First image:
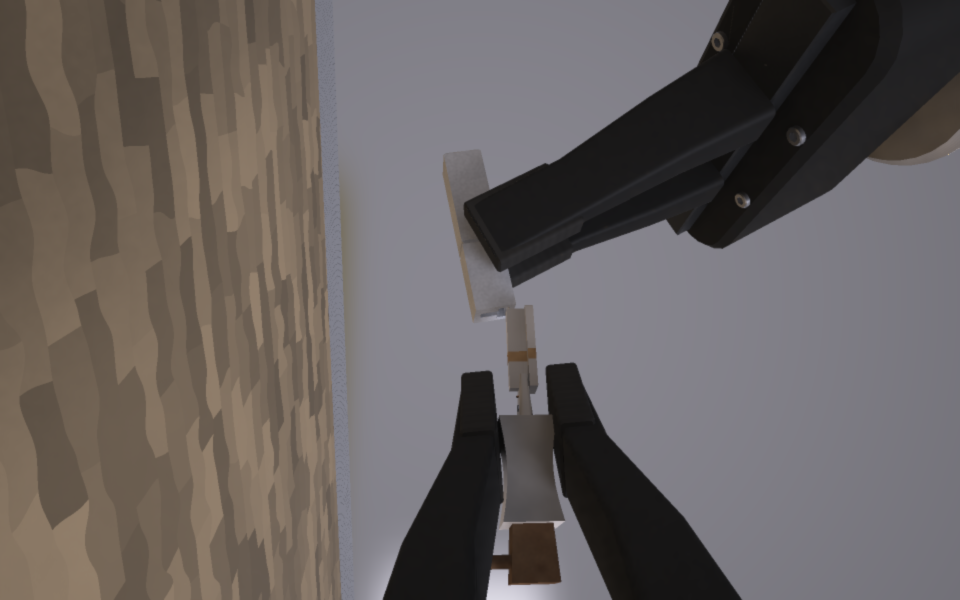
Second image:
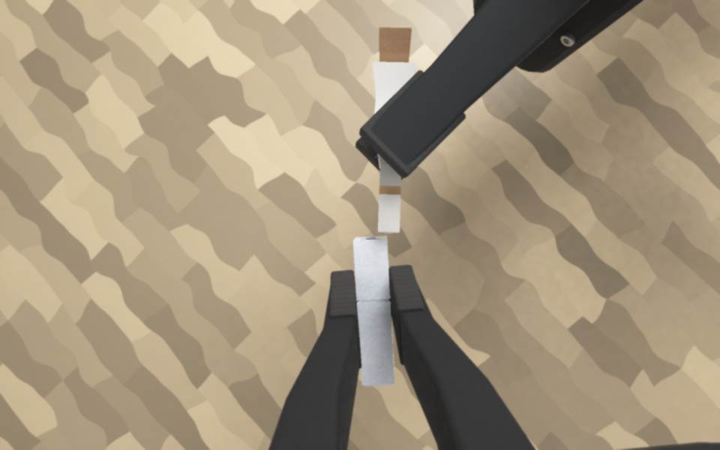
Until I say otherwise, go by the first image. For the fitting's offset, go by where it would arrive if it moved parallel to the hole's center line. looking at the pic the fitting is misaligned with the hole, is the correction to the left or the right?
to the left
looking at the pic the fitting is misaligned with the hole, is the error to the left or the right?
to the right
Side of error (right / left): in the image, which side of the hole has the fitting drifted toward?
Right
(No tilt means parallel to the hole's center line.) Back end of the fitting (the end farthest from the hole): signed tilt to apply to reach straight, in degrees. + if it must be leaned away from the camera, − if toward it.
7°
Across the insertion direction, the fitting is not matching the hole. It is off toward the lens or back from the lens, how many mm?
Toward the lens, 4.6 mm.
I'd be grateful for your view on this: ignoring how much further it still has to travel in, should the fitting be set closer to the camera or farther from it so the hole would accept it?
farther
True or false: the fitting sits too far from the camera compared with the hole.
False
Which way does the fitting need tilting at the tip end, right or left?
Left
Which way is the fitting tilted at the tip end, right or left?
Right
